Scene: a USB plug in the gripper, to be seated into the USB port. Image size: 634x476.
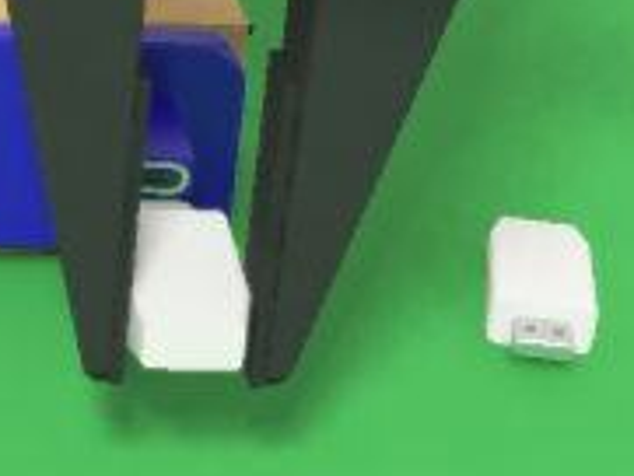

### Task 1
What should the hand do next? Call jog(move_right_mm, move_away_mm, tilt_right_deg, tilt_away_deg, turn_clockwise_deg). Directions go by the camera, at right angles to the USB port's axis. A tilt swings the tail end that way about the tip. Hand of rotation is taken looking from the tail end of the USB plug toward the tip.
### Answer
jog(0.0, 0.0, 1, 0, 0)
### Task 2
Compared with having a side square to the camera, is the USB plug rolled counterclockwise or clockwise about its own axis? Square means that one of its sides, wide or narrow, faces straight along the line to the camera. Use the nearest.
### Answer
Clockwise
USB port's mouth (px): [149, 177]
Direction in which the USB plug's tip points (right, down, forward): [-0.10, -0.42, 0.90]
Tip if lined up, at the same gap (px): [158, 209]
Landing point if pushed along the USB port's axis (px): [149, 178]
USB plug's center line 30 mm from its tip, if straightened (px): [195, 329]
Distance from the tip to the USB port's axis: 0.0 mm
